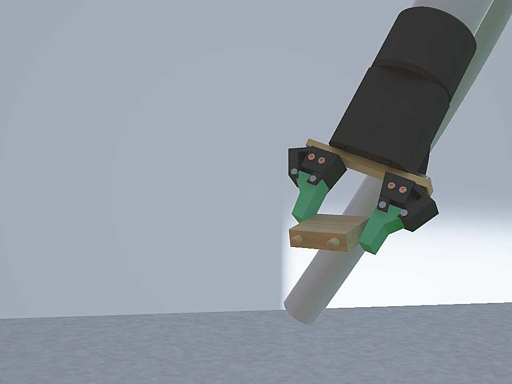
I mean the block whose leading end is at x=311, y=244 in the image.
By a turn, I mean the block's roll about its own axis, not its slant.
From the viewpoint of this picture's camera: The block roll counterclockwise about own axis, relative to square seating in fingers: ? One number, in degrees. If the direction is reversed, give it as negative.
18
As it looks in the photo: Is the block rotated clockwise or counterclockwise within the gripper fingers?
Counterclockwise
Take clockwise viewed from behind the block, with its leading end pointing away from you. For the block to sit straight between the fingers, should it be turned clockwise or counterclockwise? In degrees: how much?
Counterclockwise, 18 deg
